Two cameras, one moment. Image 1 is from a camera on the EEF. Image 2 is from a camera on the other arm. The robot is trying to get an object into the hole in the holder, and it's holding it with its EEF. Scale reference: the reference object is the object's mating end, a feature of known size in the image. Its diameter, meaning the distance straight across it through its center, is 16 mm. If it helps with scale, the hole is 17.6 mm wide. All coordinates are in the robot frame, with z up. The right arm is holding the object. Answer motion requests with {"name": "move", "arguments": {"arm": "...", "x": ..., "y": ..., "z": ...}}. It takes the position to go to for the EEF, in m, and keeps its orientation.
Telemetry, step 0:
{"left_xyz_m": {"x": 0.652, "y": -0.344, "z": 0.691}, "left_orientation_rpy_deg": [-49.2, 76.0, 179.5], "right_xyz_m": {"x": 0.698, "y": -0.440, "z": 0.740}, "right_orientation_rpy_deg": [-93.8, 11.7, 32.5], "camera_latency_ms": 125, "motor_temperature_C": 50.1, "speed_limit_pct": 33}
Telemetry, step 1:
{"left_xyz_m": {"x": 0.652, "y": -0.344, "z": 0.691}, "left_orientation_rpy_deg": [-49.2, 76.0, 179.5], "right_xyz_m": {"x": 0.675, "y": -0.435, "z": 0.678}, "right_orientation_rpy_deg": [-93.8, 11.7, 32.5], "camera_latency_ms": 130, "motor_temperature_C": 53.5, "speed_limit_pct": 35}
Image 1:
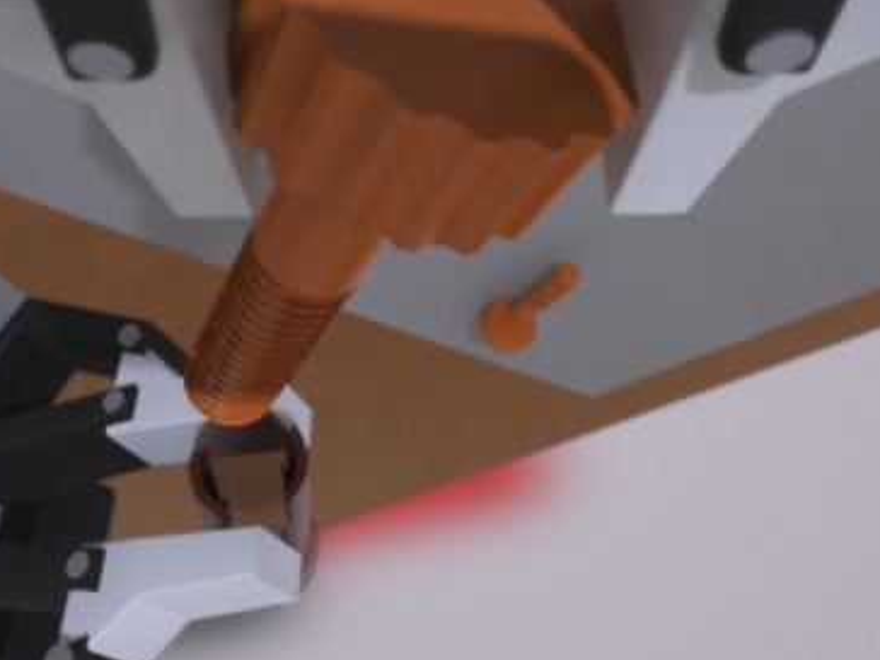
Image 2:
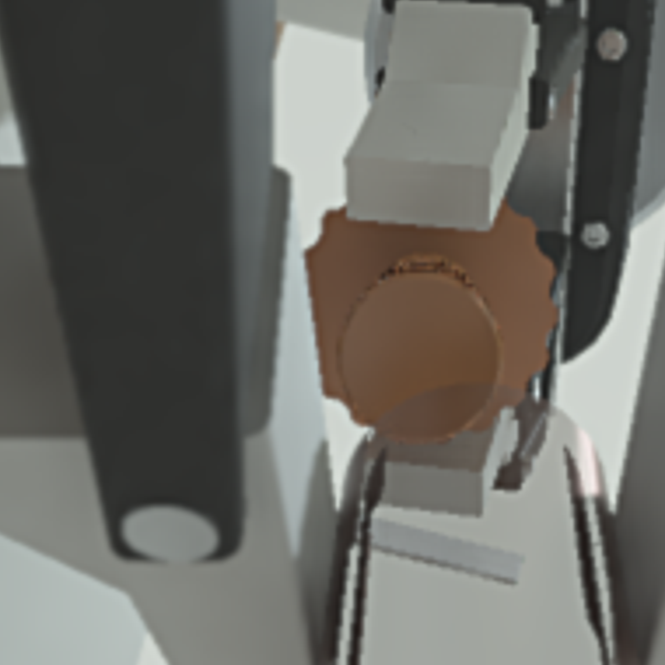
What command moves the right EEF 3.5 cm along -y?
{"name": "move", "arguments": {"arm": "right", "x": 0.675, "y": -0.470, "z": 0.678}}
